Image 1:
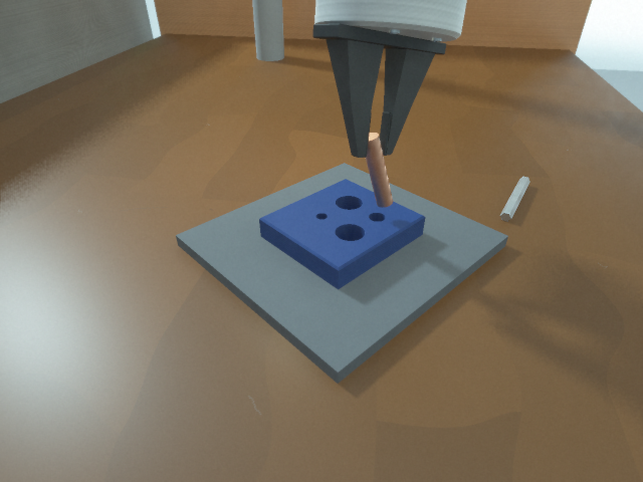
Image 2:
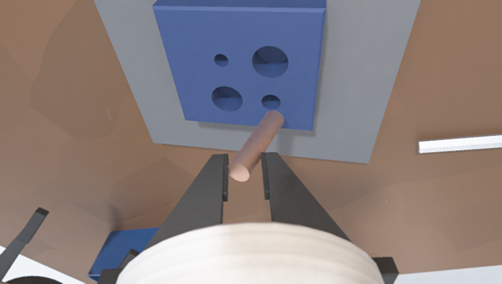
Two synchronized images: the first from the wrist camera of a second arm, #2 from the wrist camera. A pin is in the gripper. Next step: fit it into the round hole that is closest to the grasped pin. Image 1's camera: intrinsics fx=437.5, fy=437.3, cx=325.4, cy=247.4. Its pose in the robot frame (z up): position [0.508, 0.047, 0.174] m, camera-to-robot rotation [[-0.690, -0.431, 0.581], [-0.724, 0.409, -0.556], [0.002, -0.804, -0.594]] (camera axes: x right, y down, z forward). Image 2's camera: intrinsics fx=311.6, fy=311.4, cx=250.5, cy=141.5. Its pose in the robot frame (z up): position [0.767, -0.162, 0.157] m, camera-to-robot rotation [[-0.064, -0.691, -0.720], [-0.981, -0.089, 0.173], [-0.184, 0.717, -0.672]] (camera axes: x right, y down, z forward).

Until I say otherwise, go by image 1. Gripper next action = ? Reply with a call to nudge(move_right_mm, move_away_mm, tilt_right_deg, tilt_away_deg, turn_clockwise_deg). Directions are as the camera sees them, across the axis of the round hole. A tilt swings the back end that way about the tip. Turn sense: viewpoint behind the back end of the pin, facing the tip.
nudge(-4.1, -1.1, 15, 4, 0)
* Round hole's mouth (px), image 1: (377, 217)
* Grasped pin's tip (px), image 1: (384, 202)
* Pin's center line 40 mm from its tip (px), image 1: (371, 145)
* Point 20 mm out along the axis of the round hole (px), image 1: (379, 189)
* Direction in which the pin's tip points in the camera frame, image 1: [0.27, 0.76, 0.59]
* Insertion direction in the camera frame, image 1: [0.00, 0.80, 0.59]
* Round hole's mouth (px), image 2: (270, 102)
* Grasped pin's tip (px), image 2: (274, 118)
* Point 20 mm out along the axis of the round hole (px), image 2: (265, 127)
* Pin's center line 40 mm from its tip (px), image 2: (243, 164)
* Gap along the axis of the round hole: 10.3 mm
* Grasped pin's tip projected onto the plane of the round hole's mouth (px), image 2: (277, 106)
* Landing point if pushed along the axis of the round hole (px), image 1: (383, 216)
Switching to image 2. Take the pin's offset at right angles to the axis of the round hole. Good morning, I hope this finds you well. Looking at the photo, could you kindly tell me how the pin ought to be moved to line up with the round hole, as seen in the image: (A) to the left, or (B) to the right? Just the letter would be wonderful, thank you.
A
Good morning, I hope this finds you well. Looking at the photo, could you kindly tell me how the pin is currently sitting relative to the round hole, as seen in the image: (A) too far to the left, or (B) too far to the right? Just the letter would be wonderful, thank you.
B
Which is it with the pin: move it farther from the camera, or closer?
Move it closer to the camera, 2.0 mm.
